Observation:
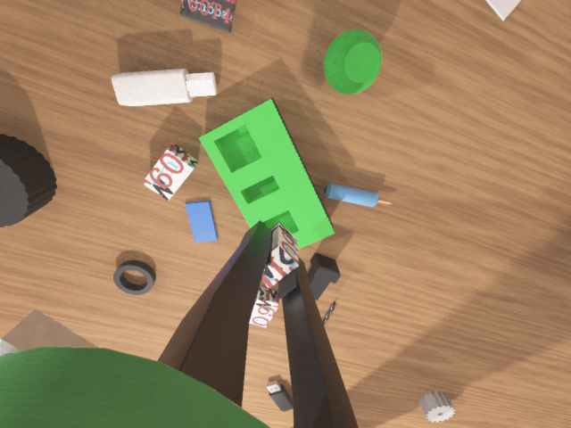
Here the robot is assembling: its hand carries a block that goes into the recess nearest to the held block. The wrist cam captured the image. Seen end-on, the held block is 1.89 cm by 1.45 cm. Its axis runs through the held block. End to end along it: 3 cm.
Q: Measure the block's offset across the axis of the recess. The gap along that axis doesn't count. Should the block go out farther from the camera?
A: Yes

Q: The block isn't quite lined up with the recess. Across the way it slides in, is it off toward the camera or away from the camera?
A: toward

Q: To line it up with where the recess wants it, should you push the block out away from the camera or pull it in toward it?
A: Push out

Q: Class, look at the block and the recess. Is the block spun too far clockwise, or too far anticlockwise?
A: anticlockwise

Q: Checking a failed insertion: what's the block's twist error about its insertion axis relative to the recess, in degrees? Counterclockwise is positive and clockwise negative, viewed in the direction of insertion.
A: 16.1°

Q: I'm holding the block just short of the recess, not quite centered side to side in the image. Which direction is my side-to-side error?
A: Leftward.

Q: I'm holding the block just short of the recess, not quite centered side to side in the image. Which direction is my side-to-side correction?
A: Rightward.

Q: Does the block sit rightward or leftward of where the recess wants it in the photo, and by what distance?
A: Leftward, 2.0 mm
